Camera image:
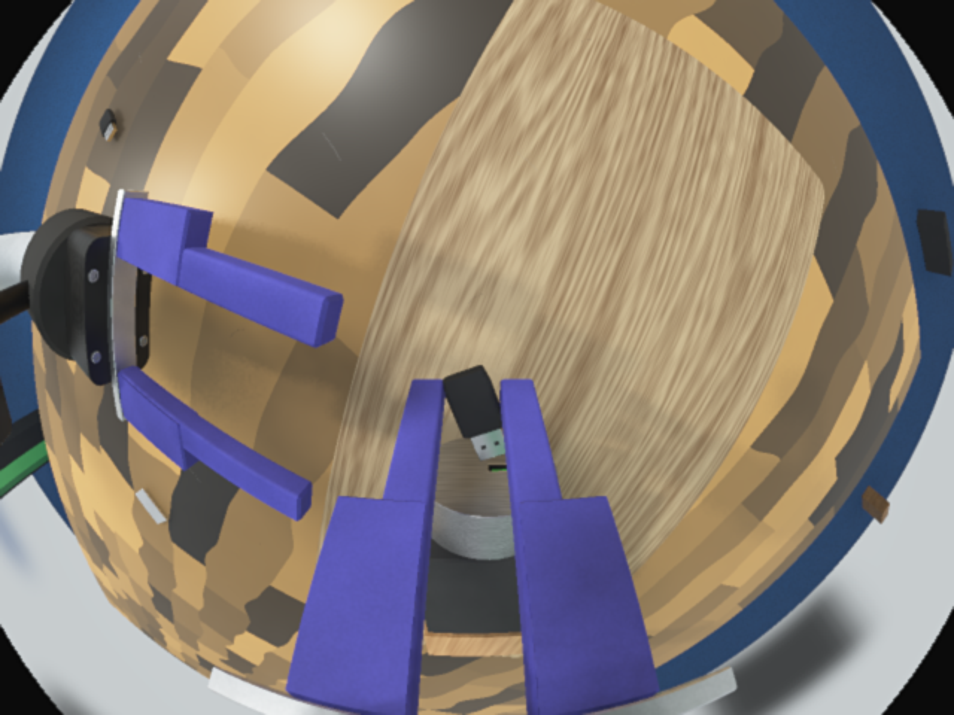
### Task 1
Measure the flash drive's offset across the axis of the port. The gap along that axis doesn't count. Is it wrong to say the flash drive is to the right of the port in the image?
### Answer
Yes
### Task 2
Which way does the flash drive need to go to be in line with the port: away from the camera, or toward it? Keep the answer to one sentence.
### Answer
It needs to go away from the camera.
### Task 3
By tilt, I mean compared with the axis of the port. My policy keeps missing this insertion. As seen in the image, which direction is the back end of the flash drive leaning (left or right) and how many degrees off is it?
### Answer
Left, 19.9 degrees
